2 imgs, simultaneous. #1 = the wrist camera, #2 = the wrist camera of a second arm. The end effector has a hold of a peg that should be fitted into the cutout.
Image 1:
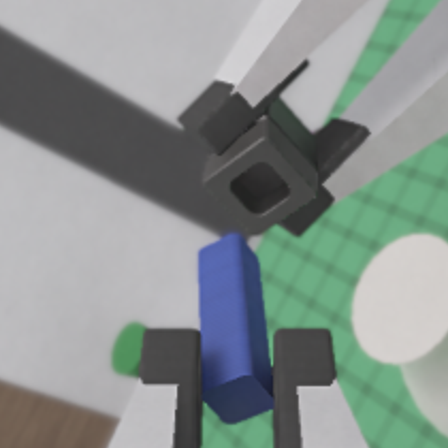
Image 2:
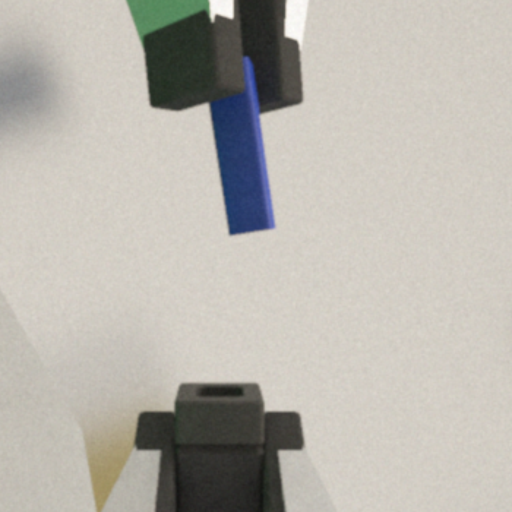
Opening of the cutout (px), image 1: (260, 189)
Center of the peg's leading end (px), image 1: (228, 257)
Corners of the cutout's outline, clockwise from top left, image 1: (225, 186), (263, 159), (294, 193), (257, 218)
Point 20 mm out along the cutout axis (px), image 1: (255, 251)
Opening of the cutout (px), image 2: (219, 391)
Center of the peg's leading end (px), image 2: (252, 232)
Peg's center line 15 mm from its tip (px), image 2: (239, 145)
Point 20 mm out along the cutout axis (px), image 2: (219, 281)
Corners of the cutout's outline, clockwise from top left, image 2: (196, 385), (242, 385), (244, 396), (194, 396)
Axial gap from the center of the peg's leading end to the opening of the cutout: 29 mm
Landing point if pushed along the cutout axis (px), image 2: (251, 391)
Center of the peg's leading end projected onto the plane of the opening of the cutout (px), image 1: (239, 167)

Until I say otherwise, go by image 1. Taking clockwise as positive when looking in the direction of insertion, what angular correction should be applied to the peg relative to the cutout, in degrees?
-11°

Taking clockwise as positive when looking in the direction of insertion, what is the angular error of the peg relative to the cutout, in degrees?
11°

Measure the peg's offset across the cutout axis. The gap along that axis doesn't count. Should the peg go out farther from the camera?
Yes

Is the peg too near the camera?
Yes

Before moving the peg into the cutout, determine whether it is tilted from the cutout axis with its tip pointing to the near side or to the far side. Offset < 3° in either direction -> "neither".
Near side

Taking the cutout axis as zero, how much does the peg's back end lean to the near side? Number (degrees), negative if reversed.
-6

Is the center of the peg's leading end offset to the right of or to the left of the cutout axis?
Left

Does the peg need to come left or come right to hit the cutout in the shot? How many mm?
Right, 4 mm

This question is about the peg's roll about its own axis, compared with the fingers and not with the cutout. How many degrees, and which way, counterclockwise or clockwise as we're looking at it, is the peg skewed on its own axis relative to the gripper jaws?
29 degrees counterclockwise

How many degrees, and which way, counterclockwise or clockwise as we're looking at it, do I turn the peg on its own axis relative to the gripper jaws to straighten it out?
29 degrees clockwise

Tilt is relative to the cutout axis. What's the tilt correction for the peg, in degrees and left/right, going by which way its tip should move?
7° right

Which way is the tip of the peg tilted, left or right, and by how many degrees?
Left, 7 degrees

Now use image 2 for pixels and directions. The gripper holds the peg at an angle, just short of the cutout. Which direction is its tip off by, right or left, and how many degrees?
Right, 9 degrees

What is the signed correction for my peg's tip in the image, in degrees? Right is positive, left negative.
-9°
